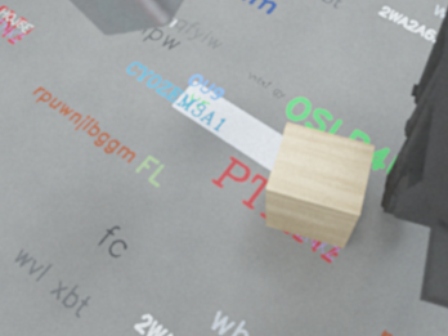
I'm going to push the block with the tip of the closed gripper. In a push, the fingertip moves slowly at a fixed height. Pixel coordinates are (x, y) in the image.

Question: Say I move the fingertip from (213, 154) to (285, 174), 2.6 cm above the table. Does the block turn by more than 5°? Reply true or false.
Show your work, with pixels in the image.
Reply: In the image, it goes mostly right.
The center of mass is at (316, 188). Projected to the push's height, it's at (317, 183).
The push's line passes through the center of mass.
Pushing right, through the center of mass, slides it with almost no turn.
Answer: false
